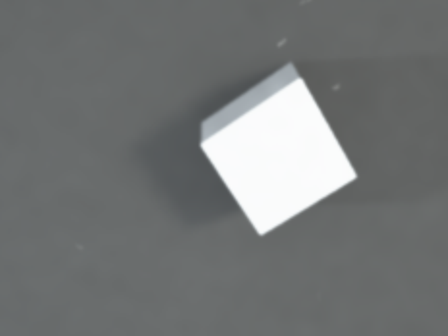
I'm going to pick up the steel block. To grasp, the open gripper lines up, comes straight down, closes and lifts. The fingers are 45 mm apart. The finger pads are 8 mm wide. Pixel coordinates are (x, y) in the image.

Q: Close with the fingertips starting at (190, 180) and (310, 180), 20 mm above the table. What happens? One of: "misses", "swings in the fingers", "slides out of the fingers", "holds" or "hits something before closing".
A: hits something before closing
